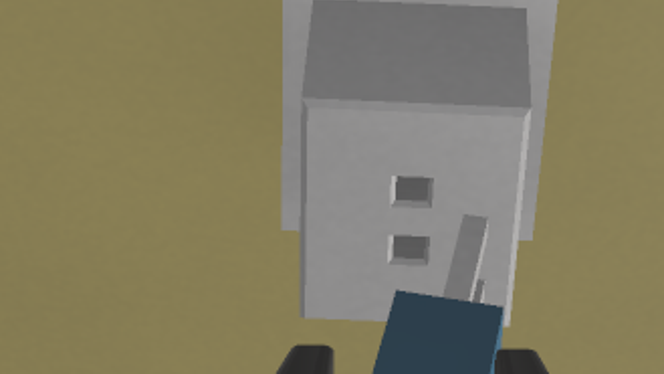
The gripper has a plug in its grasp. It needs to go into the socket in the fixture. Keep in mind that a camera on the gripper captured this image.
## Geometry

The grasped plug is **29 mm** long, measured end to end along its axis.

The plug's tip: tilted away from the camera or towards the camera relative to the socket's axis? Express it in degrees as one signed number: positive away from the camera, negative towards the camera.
3
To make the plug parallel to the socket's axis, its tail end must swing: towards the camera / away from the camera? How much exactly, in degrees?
3 degrees away
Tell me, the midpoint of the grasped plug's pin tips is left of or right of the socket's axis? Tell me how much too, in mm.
4.0 mm right
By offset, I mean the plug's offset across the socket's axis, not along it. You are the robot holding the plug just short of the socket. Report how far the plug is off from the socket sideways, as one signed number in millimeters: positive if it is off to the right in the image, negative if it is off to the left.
+4.0 mm
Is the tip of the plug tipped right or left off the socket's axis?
Right
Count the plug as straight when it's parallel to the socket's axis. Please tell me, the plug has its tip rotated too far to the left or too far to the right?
Too far to the right.
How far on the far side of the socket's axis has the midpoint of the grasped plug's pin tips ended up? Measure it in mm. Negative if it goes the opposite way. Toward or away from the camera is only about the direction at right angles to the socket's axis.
0.0
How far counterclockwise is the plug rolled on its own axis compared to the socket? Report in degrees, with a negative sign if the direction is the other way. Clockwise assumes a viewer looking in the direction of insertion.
2
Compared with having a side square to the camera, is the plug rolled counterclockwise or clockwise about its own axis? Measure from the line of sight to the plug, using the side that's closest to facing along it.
Counterclockwise
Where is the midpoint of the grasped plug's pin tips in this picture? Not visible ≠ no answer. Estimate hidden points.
(473, 256)
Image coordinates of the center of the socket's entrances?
(410, 221)
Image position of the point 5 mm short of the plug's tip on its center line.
(459, 315)
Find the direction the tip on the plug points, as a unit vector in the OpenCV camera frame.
[0.18, -0.46, 0.87]
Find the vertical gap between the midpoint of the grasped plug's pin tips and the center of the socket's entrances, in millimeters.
2.9
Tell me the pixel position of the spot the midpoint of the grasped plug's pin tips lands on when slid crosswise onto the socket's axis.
(408, 255)
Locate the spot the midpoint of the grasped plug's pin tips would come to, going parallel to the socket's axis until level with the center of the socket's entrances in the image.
(473, 222)
